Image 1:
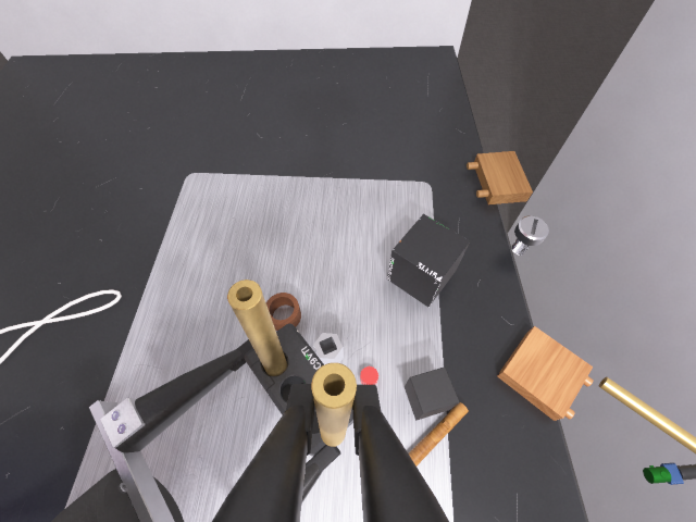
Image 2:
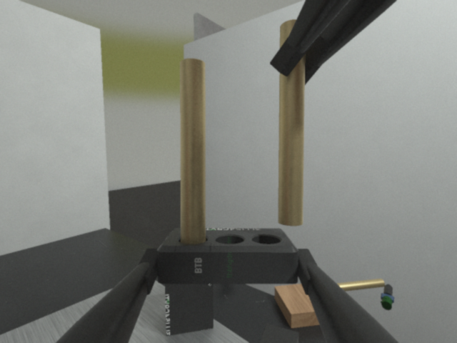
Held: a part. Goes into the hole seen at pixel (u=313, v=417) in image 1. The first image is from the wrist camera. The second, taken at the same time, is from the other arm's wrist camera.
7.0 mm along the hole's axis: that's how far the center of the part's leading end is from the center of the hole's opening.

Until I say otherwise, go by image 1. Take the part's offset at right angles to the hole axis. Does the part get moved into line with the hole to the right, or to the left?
left
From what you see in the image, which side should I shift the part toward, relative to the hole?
The left
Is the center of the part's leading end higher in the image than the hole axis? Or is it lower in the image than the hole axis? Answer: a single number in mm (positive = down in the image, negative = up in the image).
7.7
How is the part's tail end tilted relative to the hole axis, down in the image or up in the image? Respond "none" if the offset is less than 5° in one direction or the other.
none
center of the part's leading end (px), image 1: (333, 432)
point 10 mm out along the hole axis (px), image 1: (312, 413)
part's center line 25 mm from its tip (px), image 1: (333, 424)
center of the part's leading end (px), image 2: (290, 222)
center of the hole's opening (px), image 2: (266, 238)
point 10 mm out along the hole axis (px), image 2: (266, 218)
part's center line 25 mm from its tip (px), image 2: (290, 171)
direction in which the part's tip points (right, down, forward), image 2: [0.00, 1.00, 0.04]
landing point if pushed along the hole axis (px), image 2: (290, 237)
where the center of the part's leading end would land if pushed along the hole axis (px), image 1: (333, 434)
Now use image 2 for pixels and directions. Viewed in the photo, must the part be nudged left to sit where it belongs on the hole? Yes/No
Yes
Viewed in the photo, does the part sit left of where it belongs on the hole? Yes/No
No
